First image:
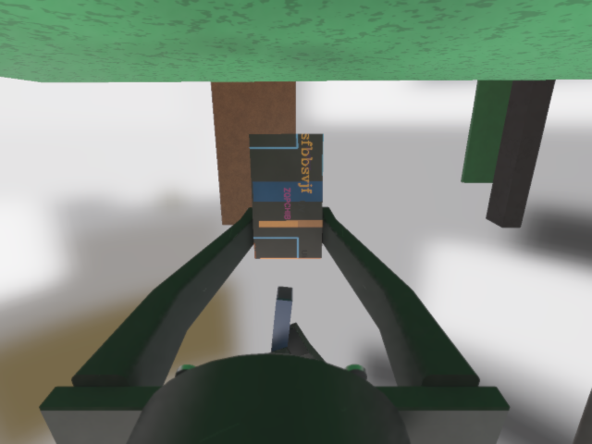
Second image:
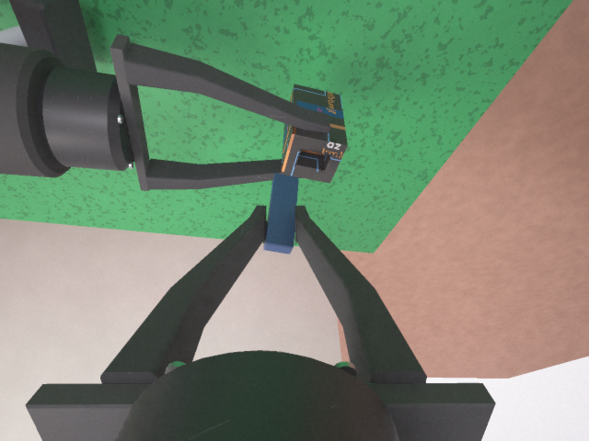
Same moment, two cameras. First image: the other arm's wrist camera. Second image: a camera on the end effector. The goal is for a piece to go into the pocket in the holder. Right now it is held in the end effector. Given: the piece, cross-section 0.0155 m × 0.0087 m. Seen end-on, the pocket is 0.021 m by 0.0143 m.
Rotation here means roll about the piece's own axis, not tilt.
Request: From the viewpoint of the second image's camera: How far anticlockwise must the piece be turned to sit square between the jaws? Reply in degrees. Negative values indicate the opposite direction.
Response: 13
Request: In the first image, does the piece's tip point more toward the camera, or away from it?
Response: toward
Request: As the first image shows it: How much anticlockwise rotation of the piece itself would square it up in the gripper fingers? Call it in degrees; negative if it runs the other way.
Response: -13
